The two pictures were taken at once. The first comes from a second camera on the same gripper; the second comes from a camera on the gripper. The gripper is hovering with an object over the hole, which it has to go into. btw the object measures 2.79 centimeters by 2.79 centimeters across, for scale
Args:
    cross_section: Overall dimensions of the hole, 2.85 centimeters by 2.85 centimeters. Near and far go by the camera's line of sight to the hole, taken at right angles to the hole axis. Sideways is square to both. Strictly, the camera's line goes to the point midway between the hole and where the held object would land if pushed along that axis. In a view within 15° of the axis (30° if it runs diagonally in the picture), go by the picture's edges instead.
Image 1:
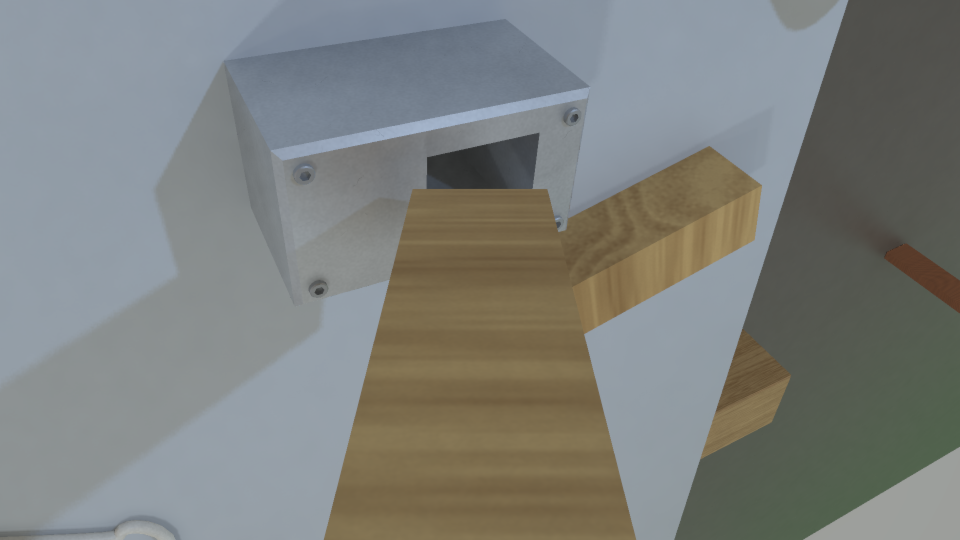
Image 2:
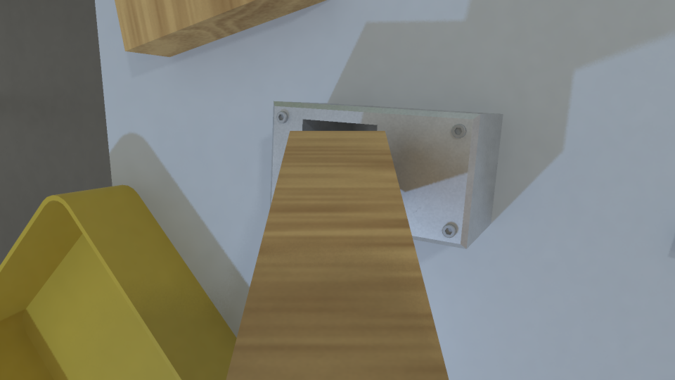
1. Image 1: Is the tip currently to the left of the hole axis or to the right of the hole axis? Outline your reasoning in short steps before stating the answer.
Tip at (479, 250), hole at (481, 196)
Gap along the axis ≈ 18.7 mm
Pushed straight in, it lands at (443, 203)
Its miss has a component of 33.9 px to the left
Scale that way ≈ 4.26 px/mm
Offset = 33.9 / 4.26 = 8.0 mm
So: left

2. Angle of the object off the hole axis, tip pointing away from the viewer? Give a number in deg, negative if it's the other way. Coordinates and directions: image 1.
+29

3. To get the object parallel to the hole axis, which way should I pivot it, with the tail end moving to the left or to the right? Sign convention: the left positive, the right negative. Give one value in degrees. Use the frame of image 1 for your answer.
-13

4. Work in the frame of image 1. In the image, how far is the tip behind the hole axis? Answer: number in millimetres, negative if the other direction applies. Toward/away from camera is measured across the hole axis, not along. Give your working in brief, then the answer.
Image 1: tip at (479, 250), hole at (481, 196)
Image 2: tip at (337, 174), hole at (336, 163)
Let g be the gap along the axis, d the offset away from image 1's camera, and s the offset to the right in image 1
s ≈ -8.0 mm
In image 1 it looks 8.7 mm out along the axis: 0.7 g + 0.71 d + 0.02 s = 8.7
In image 2 it looks 3.3 mm across the axis (down is positive): -0.96 d + 0.29 s = 3.3
Solving: g = 18.6 mm, d = -5.9 mm
So: -5.9
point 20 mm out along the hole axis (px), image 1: (522, 245)
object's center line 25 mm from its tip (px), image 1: (479, 306)
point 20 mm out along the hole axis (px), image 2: (307, 169)
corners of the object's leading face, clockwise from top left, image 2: (289, 130), (385, 130), (381, 214), (293, 214)
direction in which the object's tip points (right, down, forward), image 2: [0.00, -0.43, 0.90]
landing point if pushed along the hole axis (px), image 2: (362, 168)

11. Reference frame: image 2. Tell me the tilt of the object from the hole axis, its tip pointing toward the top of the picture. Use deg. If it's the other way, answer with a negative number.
+23

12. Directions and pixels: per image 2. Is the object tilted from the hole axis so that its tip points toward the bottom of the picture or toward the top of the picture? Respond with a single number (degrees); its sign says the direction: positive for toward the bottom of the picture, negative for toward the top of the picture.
-23

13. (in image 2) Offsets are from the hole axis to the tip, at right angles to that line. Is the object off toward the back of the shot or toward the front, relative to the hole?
Toward the front

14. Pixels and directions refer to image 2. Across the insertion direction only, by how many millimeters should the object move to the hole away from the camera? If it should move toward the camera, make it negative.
+9.3 mm
